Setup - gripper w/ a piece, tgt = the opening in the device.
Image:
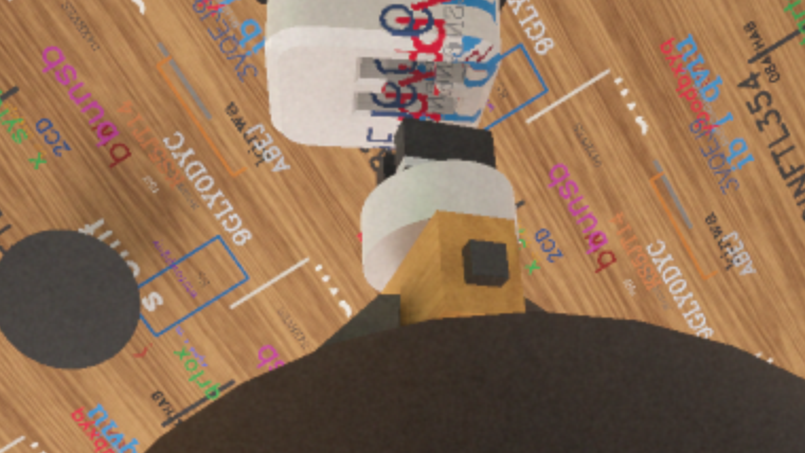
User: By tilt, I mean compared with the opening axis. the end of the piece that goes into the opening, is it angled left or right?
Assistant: left
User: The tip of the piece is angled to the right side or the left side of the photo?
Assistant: It is angled to the left side.
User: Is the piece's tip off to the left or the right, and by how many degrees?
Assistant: The left, 3.0°
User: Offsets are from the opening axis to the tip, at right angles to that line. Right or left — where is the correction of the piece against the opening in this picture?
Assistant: Left
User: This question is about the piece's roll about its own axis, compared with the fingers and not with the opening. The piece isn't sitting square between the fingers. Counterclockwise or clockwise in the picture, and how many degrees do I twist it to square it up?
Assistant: Counterclockwise, 18.0°
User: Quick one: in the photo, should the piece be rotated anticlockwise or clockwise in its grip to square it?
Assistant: It should be rotated anticlockwise in its grip.
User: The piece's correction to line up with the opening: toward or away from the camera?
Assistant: Toward
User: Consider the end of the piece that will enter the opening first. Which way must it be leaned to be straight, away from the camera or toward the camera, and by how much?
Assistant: Toward the camera, 7.8°
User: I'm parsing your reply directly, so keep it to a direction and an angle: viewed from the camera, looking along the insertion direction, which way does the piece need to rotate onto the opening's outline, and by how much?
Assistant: counterclockwise 12.4°
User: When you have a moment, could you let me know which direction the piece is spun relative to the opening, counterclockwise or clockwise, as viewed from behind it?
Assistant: Clockwise
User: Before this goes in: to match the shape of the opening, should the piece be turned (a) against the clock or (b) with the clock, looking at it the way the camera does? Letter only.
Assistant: a
